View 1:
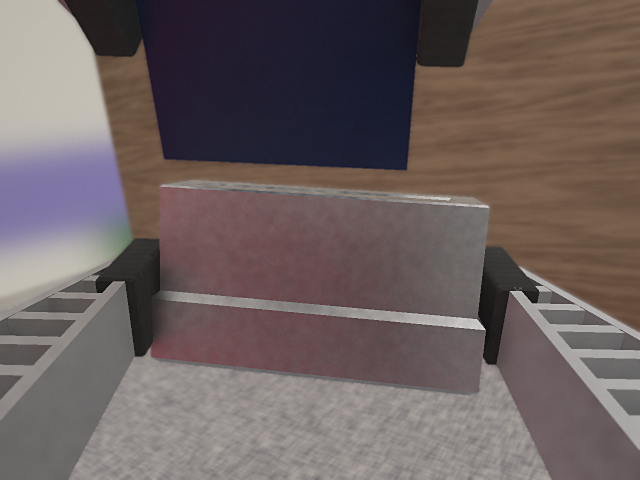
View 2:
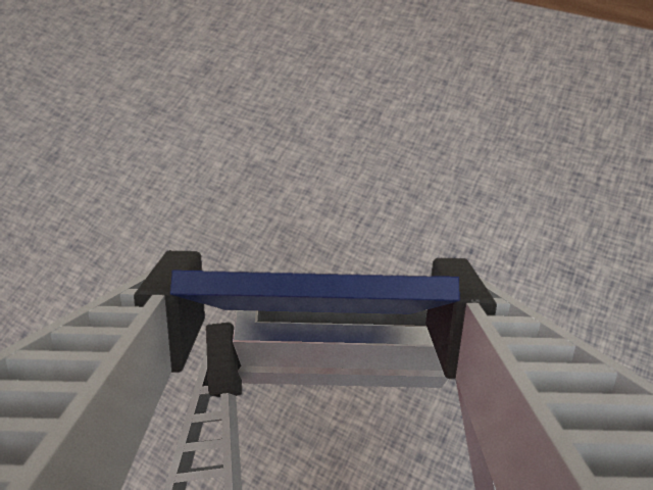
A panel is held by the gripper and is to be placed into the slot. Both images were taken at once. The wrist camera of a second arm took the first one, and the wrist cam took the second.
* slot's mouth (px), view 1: [323, 191]
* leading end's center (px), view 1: [283, 161]
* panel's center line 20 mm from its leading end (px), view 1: [278, 62]
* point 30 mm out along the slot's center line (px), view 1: [331, 40]
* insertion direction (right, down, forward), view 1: [-0.05, 0.98, 0.18]
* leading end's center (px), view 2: [317, 304]
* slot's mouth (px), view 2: [348, 315]
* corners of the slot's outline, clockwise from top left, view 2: [258, 305], [437, 309], [439, 325], [257, 320]
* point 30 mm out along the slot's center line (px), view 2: [356, 265]
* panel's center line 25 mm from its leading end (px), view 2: [316, 297]
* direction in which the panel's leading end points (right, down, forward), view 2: [-0.01, 0.18, 0.98]
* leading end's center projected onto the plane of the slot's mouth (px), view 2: [317, 312]
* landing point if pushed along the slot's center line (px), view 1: [282, 188]
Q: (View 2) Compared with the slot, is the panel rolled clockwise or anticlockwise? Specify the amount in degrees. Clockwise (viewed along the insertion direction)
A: 0°
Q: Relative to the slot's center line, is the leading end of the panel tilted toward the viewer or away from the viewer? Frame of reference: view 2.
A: away
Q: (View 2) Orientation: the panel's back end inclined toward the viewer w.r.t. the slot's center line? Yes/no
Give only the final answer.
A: yes
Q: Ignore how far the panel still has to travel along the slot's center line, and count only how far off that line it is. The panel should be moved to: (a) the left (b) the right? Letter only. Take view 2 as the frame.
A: b
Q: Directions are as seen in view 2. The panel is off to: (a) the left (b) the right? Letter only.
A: a
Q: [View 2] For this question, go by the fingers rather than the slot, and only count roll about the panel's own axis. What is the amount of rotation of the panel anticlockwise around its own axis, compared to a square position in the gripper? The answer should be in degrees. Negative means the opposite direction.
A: 0
